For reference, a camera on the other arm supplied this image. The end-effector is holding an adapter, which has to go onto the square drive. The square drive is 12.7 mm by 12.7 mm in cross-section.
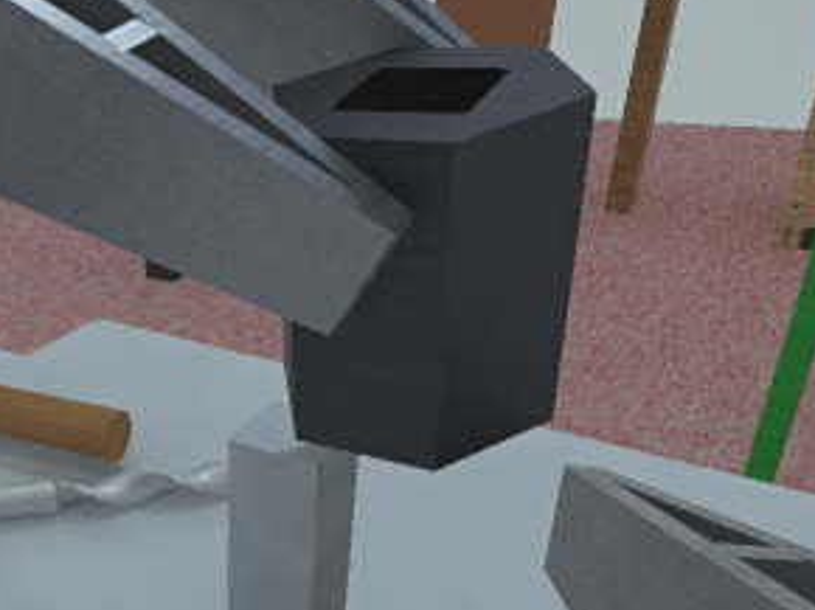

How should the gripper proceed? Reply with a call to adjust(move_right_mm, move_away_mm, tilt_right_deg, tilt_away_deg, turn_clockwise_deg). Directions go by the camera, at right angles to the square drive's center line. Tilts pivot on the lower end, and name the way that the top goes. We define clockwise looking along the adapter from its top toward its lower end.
adjust(-12.8, 5.4, 4, 6, 2)
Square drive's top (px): (295, 430)
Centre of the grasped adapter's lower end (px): (408, 394)
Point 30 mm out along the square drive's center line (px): (306, 199)
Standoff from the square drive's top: 9 mm
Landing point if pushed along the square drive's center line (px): (401, 458)
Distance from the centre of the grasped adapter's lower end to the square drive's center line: 14 mm
